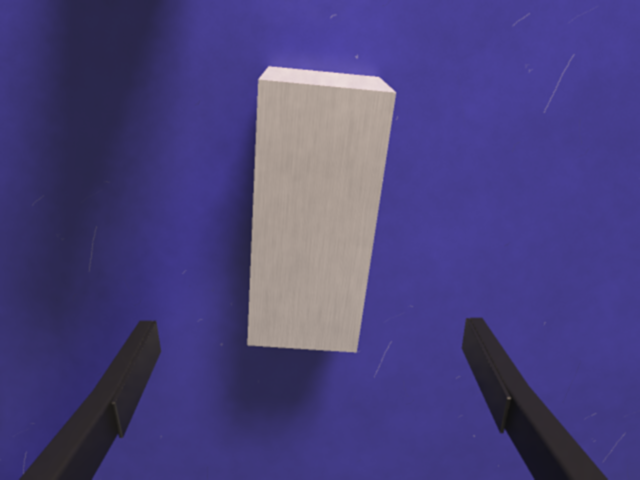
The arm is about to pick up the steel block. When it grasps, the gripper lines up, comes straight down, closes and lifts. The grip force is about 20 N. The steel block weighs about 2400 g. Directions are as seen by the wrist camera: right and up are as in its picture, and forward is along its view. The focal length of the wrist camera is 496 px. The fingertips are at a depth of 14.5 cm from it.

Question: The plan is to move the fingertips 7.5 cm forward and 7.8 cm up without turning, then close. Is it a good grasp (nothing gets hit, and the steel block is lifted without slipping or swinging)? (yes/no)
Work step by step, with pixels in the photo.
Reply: Open fingertips: (213, 125) and (413, 125)
Their height above the table: 1.9 cm
Way in: clear.
The fingers overlap it by 3.2 cm from their tips.
Width at the pads: 5.1 cm
Once gripped, the pads press on it head-on.
Weight: about 2400 g
Center of mass: (313, 211), 3.8 cm horizontally from the middle of where it's gripped
That's more twist than the pads can resist.
Answer: no
